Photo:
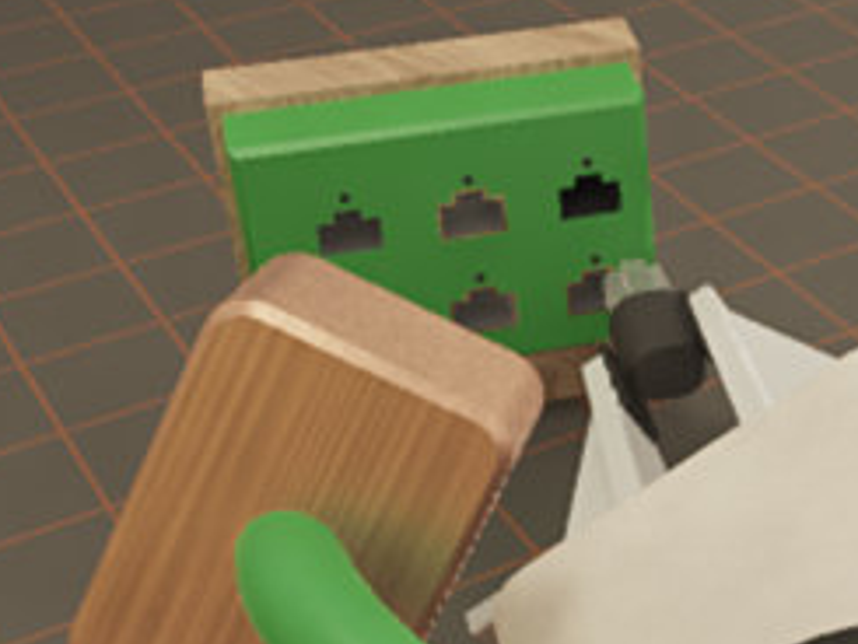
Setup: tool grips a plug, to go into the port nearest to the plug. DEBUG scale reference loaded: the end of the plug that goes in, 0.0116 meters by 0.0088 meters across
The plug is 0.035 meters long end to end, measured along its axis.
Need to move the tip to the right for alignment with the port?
No
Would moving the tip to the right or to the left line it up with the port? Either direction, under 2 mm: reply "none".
Left
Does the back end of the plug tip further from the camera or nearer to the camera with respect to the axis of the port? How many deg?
0°
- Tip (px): [632, 282]
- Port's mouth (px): [598, 294]
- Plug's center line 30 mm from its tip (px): [665, 359]
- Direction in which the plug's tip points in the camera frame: [-0.33, -0.49, 0.81]
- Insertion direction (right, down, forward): [-0.33, -0.49, 0.81]
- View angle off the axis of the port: 32°
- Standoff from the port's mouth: 0.2 mm
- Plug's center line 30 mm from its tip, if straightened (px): [665, 359]
